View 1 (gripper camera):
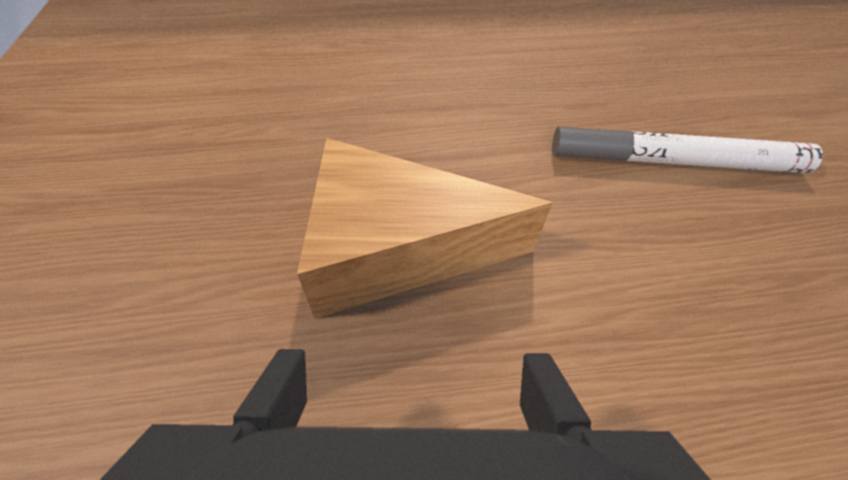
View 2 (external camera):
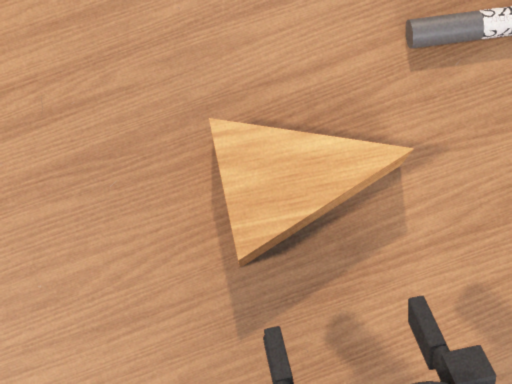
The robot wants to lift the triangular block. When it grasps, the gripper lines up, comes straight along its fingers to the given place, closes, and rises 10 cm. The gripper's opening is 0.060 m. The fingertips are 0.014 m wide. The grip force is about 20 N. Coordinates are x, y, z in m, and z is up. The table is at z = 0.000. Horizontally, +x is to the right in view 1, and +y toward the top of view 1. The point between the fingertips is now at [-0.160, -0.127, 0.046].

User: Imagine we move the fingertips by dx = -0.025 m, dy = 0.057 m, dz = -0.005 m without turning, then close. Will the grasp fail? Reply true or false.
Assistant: true

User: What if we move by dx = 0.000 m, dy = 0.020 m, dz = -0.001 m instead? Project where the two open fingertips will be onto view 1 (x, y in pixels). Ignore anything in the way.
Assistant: [318, 313] and [511, 317]

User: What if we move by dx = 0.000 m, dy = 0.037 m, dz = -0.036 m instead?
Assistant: [339, 316] and [490, 319]

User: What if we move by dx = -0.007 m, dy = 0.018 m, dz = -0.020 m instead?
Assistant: [306, 343] and [481, 346]
